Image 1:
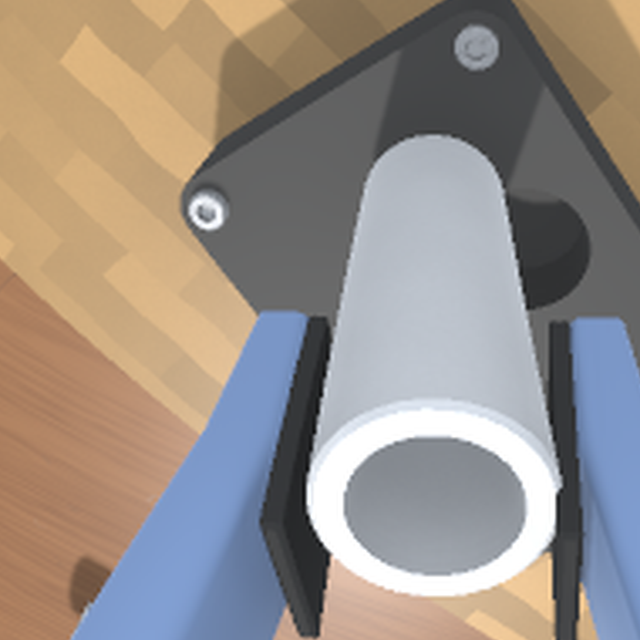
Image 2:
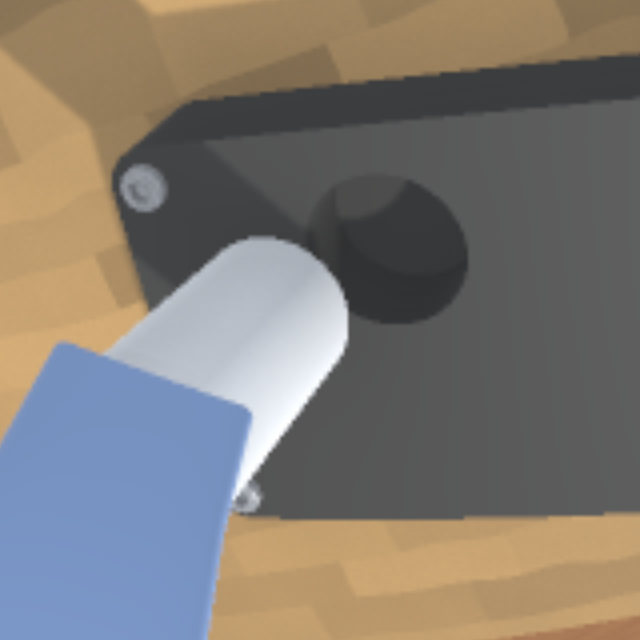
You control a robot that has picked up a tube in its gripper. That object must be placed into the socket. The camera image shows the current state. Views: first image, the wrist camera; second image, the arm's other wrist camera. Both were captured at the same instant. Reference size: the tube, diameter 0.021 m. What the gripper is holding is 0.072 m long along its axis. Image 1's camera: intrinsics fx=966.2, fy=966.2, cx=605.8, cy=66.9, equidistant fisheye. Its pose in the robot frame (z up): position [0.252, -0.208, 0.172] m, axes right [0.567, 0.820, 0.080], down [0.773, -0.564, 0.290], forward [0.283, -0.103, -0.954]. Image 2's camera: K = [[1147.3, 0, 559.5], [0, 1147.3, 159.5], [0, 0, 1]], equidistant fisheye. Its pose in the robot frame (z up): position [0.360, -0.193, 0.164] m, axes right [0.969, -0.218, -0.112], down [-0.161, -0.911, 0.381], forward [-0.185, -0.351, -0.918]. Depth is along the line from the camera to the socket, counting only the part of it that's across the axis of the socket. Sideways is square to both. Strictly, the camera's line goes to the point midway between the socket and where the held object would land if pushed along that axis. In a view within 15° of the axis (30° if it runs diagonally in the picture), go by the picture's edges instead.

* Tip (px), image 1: (433, 202)
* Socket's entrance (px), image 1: (521, 251)
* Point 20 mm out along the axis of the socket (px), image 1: (522, 317)
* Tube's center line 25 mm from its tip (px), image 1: (433, 272)
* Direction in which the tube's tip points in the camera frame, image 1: [-0.16, -0.21, 0.96]
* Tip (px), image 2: (273, 312)
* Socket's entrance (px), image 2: (385, 251)
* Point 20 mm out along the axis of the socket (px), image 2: (342, 330)
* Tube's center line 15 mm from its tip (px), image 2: (228, 361)
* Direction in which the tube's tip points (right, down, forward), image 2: [0.15, -0.28, 0.95]
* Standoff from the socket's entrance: 4 mm
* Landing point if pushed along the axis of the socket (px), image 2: (284, 296)
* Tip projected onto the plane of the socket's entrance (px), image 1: (436, 190)

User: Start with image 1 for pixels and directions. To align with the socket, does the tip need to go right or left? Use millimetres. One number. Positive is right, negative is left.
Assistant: +14

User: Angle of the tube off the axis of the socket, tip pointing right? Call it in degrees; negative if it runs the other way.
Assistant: -4

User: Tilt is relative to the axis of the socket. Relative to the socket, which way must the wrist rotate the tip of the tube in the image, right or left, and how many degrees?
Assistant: Right, 4 degrees

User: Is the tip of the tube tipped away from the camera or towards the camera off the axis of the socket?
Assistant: Away

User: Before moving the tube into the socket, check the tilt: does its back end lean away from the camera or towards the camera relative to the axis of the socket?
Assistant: Towards

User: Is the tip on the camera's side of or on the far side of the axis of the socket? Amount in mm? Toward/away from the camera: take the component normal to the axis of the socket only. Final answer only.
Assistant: 9 mm to the camera's side

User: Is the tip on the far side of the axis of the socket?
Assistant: No
